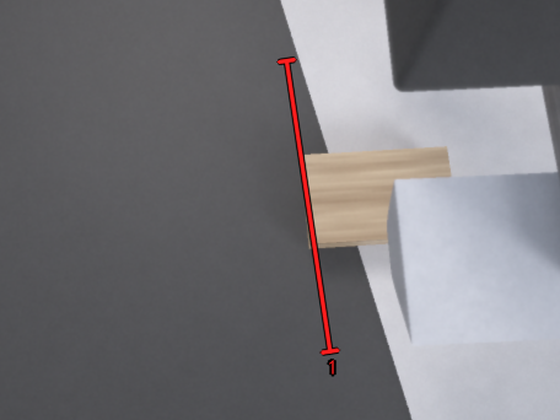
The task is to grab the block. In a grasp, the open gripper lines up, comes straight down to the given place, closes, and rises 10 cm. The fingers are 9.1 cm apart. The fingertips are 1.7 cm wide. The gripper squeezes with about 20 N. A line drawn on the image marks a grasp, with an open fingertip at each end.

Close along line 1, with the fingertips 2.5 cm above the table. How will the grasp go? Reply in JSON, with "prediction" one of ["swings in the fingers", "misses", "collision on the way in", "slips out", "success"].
{"prediction": "misses"}
